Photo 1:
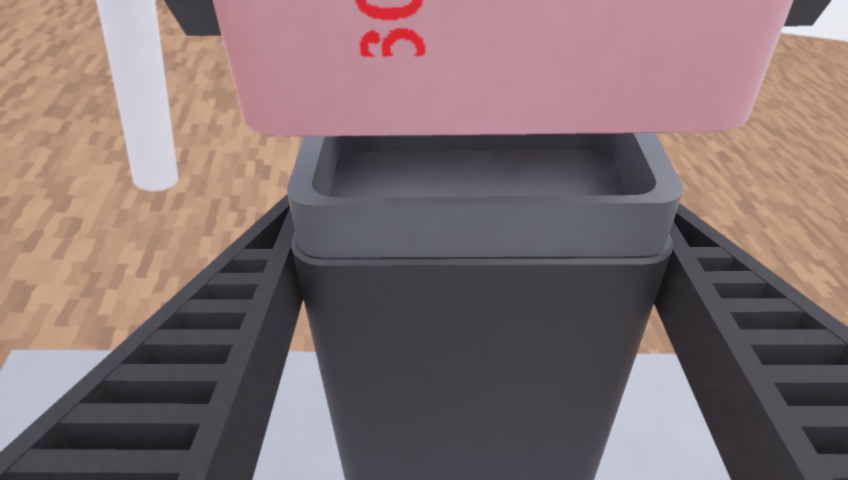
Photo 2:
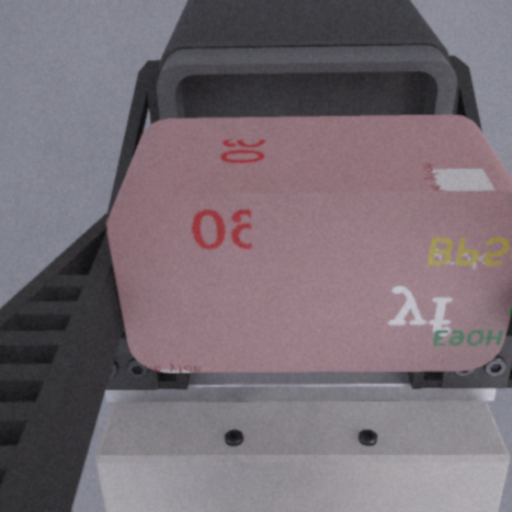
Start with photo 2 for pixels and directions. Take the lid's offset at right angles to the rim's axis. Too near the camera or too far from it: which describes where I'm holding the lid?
Too far from it.

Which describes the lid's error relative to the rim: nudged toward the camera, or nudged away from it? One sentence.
It's nudged away from the camera.

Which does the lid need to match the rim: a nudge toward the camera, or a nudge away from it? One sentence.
It needs a nudge toward the camera.
